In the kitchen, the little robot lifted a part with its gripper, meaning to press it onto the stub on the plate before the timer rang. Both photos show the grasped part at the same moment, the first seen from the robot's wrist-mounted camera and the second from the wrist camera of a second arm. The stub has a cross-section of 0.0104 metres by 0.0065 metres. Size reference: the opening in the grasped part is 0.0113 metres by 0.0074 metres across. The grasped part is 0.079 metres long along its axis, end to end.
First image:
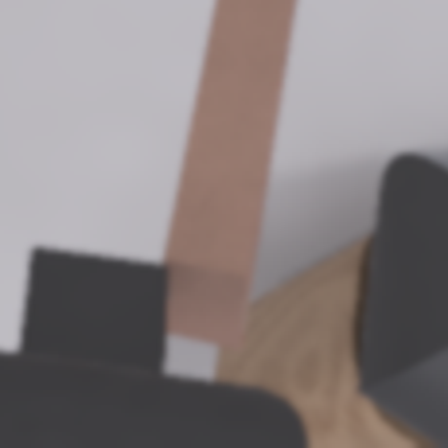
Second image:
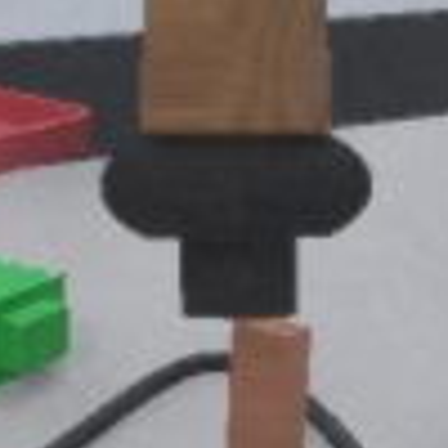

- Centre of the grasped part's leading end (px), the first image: (90, 321)
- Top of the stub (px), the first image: (202, 305)
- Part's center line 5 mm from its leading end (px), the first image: (86, 377)
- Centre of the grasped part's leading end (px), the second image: (239, 316)
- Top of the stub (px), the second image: (272, 324)
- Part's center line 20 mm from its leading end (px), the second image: (237, 182)
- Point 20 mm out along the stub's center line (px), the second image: (279, 199)
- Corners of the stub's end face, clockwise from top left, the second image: (232, 321), (258, 311), (311, 327), (286, 337)
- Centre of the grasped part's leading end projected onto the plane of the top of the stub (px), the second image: (238, 336)
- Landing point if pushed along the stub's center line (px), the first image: (99, 281)

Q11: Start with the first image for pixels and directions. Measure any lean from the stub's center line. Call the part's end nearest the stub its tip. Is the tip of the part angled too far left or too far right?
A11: Too far left

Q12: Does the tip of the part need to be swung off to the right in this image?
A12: Yes.

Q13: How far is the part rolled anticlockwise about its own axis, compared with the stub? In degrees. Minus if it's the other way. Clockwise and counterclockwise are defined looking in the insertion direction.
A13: -5

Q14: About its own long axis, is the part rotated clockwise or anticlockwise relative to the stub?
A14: Clockwise

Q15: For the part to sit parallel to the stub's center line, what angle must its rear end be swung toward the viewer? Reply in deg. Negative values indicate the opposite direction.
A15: -13

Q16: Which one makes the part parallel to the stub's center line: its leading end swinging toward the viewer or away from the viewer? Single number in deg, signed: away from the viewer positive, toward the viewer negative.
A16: -13

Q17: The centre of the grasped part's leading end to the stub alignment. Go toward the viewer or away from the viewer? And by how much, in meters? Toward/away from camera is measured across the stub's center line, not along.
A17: 0.0007 m toward

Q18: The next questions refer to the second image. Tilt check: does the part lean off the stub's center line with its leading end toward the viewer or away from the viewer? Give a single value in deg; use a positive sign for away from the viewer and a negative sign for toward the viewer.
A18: -14

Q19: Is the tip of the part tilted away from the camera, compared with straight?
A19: No

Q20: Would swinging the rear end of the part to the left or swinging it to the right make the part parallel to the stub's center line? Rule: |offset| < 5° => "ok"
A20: ok

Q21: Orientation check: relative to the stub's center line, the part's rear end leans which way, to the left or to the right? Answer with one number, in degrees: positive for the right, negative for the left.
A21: -4
